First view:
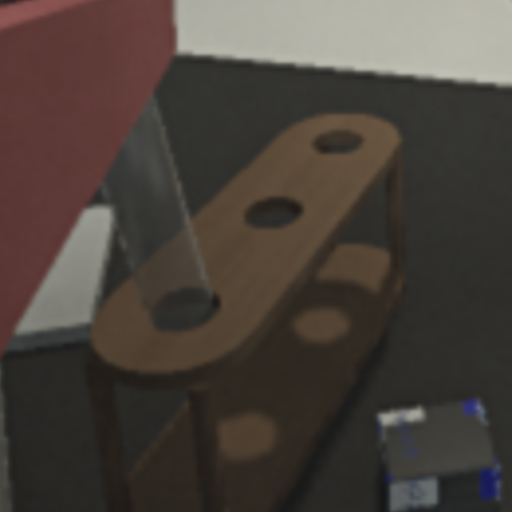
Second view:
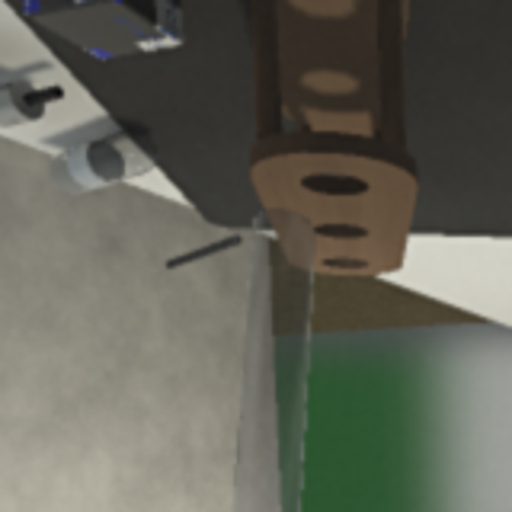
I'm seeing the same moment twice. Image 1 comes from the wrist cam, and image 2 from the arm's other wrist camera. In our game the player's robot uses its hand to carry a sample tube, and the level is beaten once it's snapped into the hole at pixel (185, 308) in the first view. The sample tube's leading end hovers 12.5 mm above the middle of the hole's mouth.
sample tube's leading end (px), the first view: [180, 308]
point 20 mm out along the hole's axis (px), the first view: [175, 225]
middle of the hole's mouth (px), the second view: [335, 185]
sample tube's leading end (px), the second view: [285, 223]
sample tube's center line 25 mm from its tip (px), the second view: [277, 340]
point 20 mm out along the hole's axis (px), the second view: [338, 278]
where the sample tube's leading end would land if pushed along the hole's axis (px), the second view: [282, 158]
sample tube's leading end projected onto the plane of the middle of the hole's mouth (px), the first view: [187, 363]

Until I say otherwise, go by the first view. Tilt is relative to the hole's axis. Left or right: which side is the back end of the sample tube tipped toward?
Left

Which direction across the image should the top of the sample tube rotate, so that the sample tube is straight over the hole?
Right

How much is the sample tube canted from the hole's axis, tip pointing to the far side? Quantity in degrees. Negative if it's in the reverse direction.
16

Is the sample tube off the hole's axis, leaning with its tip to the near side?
no

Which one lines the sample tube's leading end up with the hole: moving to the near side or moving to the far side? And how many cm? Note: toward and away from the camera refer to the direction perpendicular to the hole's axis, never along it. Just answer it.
1.7 cm to the far side

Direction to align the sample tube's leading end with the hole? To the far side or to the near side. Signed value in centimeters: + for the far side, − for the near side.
1.7
